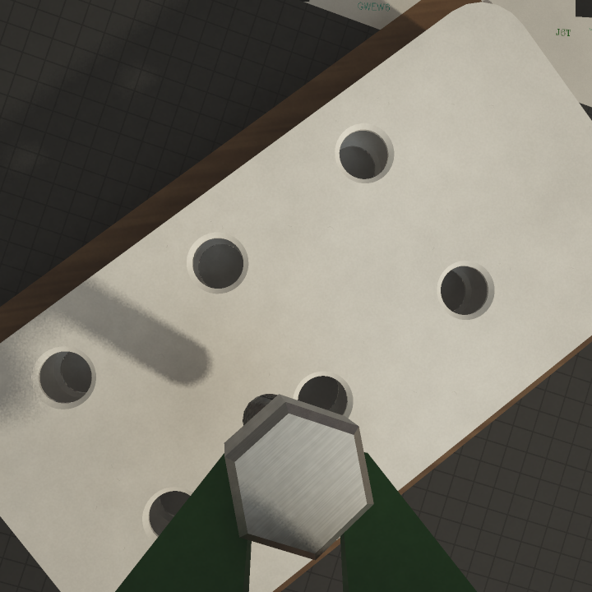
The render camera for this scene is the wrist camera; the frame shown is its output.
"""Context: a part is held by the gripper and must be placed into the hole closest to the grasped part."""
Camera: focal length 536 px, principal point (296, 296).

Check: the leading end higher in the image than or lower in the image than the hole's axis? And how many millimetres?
0.5 mm lower
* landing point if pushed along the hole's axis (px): (267, 403)
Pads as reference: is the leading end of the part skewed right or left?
left
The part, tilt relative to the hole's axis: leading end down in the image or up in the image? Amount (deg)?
3° down
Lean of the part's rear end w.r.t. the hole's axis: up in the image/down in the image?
up
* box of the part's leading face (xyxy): [244, 395, 292, 443]
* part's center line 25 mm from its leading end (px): (277, 436)
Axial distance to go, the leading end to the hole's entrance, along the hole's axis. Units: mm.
Can't tell exactly when looking along the axis: probably 11 to 31 mm. A side view would help.
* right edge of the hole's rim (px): (348, 401)
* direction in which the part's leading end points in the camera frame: [-0.14, 0.06, 0.99]
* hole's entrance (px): (323, 401)
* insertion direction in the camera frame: [-0.08, 0.01, 1.00]
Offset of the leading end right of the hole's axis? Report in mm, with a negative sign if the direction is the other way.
-19.4
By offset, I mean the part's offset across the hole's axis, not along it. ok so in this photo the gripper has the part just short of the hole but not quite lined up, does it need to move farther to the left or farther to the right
farther to the right
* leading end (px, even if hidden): (269, 419)
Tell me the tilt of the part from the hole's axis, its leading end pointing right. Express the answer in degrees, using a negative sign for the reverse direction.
-4
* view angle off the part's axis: 11°
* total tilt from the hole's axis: 4°
